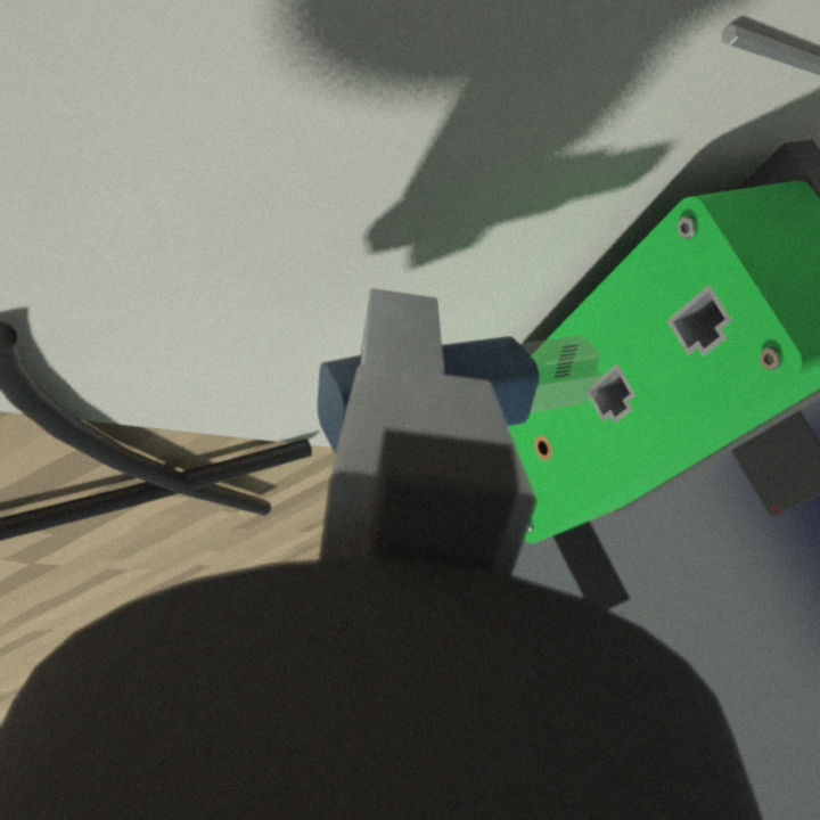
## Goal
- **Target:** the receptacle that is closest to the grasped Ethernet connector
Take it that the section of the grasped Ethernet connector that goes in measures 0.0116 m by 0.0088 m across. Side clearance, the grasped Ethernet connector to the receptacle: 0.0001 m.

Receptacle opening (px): (698, 320)
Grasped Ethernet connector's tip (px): (584, 369)
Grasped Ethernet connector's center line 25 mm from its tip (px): (470, 386)
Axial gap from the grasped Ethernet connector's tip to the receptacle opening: 33 mm
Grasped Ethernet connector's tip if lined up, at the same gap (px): (584, 351)
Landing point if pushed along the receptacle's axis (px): (697, 337)
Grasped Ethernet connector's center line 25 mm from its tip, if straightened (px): (482, 398)

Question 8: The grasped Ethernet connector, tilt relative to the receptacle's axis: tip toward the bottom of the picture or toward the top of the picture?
Down

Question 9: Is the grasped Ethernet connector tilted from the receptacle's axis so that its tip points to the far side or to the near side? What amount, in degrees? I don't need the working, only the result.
7.1° to the near side

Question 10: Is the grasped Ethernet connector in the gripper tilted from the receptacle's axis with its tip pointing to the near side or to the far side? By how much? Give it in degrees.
7.1° to the near side

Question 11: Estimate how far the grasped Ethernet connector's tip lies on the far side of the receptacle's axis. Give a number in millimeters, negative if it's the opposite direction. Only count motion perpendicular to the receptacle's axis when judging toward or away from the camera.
1

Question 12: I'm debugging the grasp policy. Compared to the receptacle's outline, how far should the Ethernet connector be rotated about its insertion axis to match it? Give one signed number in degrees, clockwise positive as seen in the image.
27.1°

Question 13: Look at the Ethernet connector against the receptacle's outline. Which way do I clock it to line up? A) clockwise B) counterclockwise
A
